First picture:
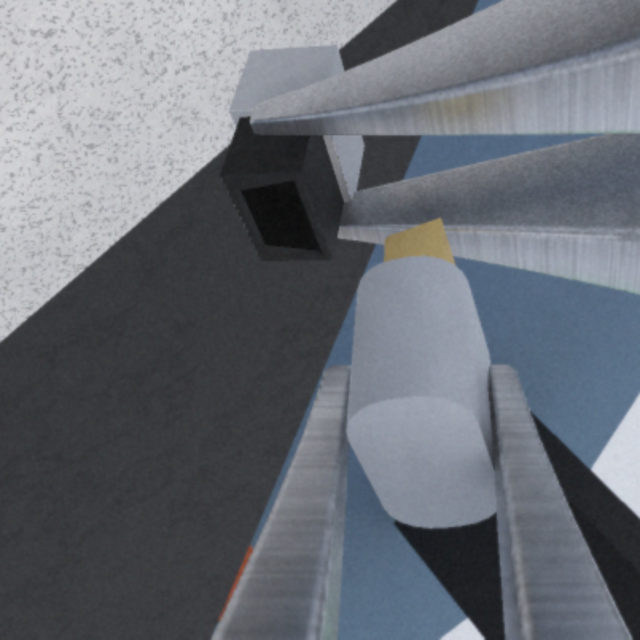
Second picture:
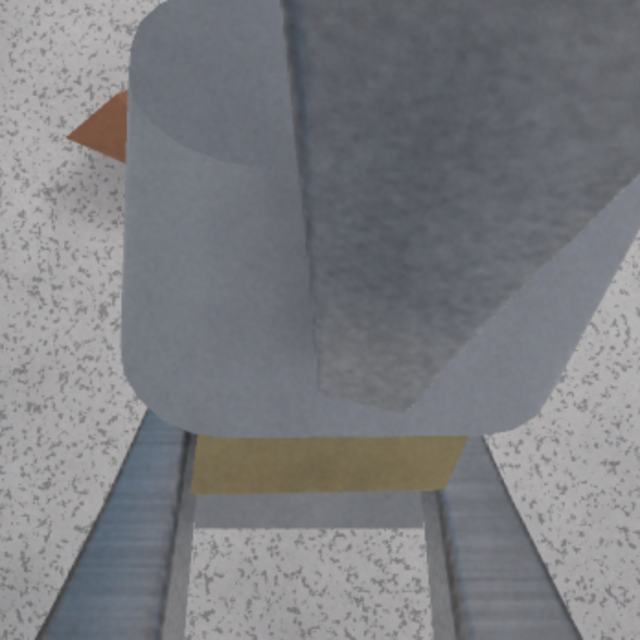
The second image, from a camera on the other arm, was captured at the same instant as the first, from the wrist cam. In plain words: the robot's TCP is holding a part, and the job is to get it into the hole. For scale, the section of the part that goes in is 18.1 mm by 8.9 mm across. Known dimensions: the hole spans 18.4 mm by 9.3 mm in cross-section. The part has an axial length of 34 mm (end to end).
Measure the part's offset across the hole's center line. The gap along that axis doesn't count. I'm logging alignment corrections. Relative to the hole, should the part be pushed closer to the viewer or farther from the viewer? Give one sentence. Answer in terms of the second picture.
It should be pushed farther from the viewer.
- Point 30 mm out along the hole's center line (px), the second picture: (308, 27)
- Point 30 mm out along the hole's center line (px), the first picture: (235, 388)
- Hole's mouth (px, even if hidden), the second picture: (308, 283)
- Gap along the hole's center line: 9.2 mm
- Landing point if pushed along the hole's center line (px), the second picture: (312, 511)
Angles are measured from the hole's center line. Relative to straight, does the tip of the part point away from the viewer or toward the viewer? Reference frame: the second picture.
away
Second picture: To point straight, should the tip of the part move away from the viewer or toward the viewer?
toward
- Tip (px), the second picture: (312, 436)
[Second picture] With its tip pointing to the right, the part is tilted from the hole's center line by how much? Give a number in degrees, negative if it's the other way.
-8
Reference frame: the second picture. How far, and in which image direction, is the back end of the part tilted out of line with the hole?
8° to the right
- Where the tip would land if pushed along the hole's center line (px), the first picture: (429, 216)
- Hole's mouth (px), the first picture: (279, 221)
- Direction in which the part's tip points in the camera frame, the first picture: [0.01, -0.61, 0.79]
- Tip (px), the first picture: (425, 263)
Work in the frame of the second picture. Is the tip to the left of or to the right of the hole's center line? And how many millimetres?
0.3 mm right
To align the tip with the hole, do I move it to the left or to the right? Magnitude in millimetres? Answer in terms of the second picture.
0.3 mm left
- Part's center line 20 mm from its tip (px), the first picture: (427, 371)
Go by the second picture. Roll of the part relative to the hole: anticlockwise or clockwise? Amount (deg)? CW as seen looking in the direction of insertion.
6 deg anticlockwise
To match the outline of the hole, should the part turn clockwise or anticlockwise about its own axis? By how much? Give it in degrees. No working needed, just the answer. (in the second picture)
6 deg clockwise
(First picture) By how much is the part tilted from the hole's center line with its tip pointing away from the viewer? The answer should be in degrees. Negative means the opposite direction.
10
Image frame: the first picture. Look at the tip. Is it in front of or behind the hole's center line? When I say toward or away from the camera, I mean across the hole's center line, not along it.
In front
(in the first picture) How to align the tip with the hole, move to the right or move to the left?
Left
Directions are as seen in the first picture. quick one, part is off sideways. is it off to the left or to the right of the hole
to the right
